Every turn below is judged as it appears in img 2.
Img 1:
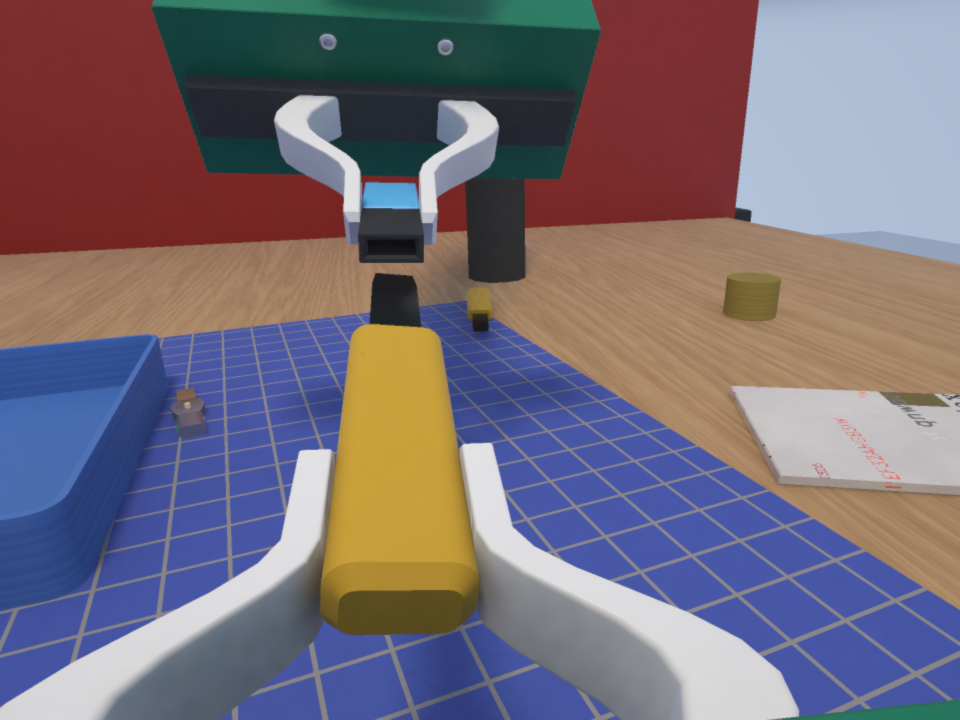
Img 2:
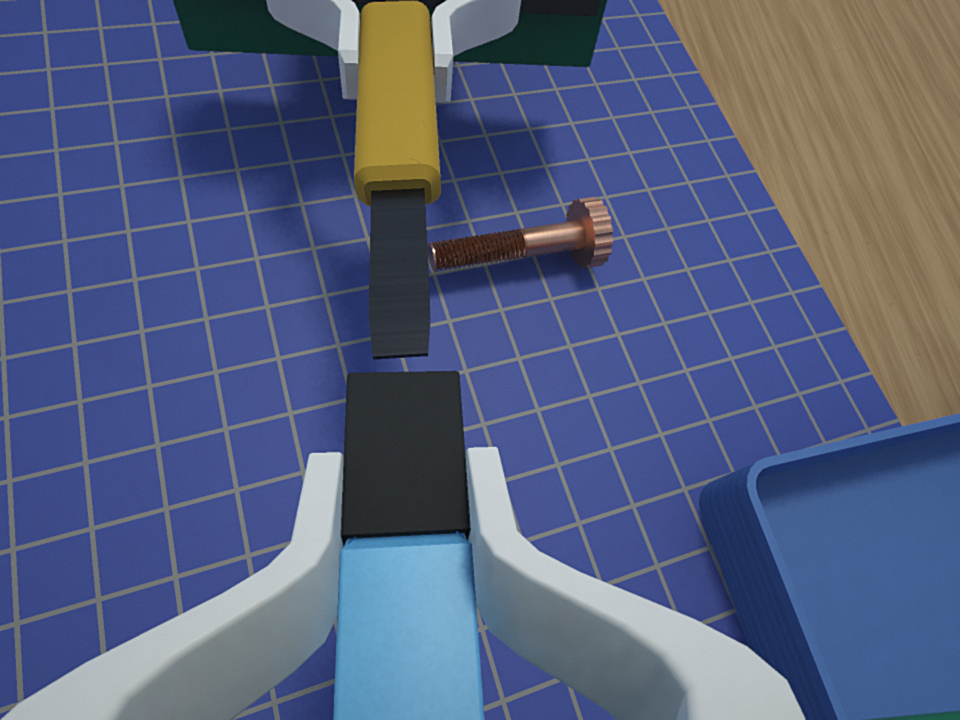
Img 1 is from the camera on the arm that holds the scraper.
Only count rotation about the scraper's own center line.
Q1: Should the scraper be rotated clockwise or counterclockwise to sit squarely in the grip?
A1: Clockwise

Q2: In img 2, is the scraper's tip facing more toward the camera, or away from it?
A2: Toward

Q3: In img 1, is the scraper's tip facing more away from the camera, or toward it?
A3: Away
